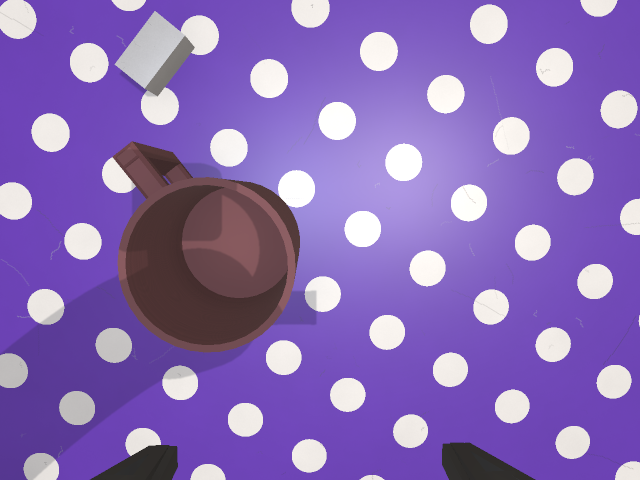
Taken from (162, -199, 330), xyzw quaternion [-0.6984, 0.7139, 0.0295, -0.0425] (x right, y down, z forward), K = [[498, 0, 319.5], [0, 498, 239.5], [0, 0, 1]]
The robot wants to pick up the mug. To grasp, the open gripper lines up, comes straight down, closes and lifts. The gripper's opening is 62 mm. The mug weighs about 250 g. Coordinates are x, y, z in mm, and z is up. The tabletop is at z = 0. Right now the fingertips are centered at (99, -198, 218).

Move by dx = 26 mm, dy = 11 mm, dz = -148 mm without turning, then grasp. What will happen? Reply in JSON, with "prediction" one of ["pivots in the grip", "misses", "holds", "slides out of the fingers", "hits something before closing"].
{"prediction": "holds"}

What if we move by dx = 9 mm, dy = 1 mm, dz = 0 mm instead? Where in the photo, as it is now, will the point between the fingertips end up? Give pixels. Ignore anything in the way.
(303, 419)

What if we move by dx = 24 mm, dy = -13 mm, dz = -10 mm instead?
(360, 341)
